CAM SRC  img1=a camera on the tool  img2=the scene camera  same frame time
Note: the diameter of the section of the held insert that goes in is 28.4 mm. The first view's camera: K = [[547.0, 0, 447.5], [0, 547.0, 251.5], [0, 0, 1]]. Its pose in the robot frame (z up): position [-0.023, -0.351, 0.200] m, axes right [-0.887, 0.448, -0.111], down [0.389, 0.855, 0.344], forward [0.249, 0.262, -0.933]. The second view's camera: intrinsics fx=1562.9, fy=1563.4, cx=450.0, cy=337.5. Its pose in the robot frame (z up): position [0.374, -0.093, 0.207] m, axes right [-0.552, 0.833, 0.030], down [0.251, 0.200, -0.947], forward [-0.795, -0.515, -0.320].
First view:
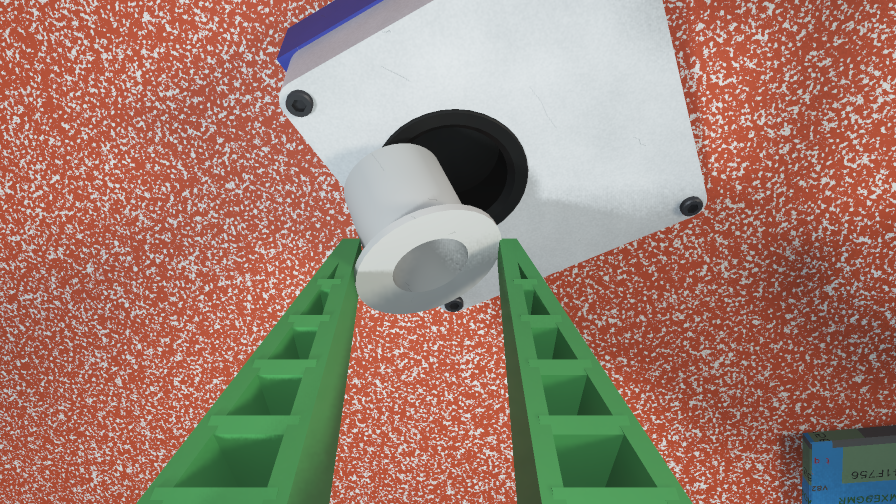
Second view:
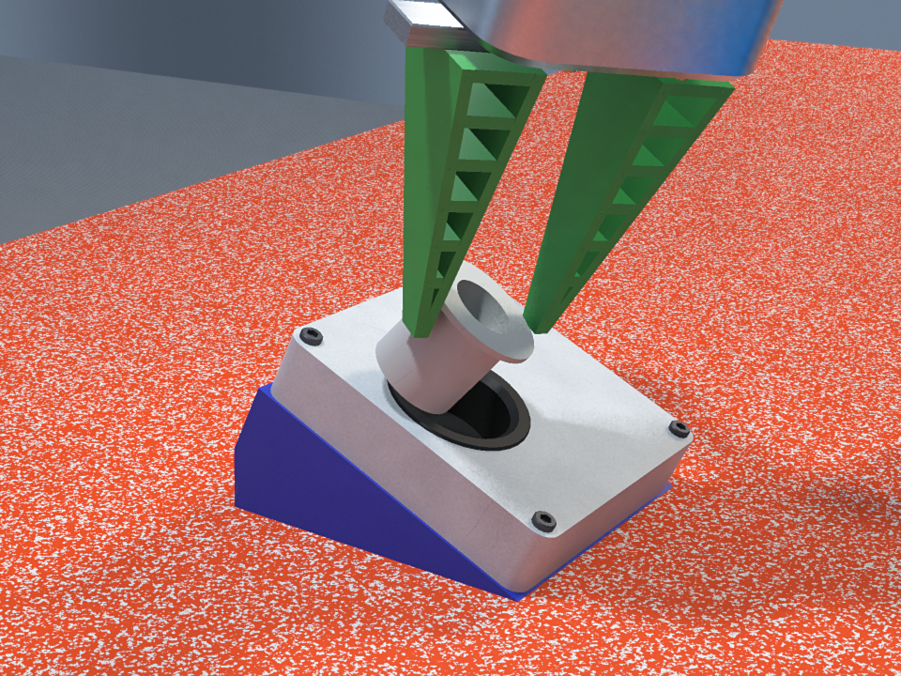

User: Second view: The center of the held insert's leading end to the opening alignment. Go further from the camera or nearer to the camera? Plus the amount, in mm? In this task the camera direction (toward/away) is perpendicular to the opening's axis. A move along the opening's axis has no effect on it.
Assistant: further, 8 mm

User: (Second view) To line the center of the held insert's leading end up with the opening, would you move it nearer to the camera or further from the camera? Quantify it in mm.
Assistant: further, 8 mm

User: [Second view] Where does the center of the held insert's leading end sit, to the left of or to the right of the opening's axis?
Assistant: left

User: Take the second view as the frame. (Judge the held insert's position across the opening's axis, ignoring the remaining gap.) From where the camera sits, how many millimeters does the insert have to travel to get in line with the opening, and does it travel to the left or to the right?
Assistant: 15 mm, to the right

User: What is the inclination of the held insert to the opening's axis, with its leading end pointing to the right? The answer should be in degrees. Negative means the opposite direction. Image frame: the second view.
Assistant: -18

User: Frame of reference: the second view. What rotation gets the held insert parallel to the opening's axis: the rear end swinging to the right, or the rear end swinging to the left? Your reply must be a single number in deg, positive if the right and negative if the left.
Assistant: -18

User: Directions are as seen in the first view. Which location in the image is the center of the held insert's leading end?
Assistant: (393, 184)

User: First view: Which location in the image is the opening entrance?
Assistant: (451, 182)

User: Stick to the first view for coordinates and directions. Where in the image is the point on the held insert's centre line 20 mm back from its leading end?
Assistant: (416, 234)

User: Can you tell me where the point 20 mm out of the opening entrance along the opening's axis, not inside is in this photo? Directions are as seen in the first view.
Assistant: (458, 225)

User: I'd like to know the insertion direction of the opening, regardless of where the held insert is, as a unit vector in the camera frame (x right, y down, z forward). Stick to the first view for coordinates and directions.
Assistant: [-0.08, -0.66, 0.74]

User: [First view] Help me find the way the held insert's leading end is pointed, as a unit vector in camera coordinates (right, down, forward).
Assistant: [-0.36, -0.73, 0.59]

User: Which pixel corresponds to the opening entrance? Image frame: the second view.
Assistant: (460, 396)

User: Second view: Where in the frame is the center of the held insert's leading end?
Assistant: (413, 375)

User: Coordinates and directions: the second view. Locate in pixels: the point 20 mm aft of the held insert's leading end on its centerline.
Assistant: (458, 331)

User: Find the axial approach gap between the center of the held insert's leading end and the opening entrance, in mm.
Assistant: 5 mm

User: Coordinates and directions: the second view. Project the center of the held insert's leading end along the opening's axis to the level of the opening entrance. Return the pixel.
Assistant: (407, 388)

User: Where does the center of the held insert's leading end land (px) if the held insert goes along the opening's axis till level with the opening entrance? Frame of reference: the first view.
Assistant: (393, 175)
